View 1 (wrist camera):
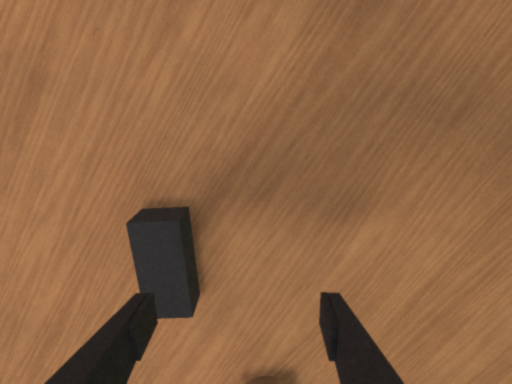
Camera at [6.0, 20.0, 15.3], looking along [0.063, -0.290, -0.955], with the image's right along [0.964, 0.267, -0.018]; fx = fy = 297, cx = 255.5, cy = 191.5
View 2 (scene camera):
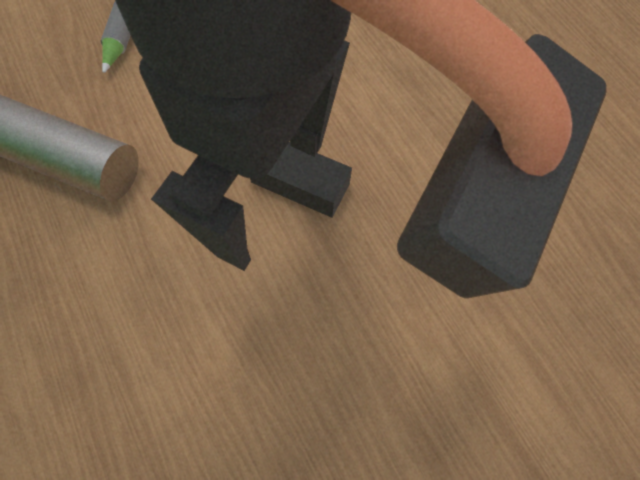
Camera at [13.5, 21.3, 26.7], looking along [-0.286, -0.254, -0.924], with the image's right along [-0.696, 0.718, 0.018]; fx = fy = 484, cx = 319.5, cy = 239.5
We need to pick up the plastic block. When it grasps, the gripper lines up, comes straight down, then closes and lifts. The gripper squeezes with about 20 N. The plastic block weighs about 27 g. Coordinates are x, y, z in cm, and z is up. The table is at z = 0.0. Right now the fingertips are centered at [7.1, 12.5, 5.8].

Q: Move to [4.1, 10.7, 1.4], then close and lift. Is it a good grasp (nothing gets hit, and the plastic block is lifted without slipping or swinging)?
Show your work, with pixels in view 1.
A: Open fingertips: [123, 266] and [239, 266]
Their height above the table: 1.4 cm
Way in: clear.
The fingers overlap it by 0.6 cm from their tips.
Width at the pads: 2.6 cm
Once gripped, the pads press on it head-on.
Weight: about 27 g
Center of mass: [167, 262], 0.0 cm horizontally from the middle of where it's gripped
The pads can hold that.
Answer: Yes.

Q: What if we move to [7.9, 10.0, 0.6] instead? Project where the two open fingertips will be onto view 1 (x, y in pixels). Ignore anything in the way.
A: [192, 285] and [300, 284]

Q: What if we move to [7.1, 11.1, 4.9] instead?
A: [157, 319] and [305, 318]

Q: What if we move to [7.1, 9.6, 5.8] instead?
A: [144, 363] and [296, 364]

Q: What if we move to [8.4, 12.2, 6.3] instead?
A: [184, 330] and [352, 330]

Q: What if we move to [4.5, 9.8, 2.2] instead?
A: [122, 289] and [241, 289]

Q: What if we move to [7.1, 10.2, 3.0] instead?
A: [167, 307] and [293, 306]

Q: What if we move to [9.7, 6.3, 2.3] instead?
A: [203, 365] and [315, 365]

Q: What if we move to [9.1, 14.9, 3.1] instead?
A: [228, 233] and [366, 232]
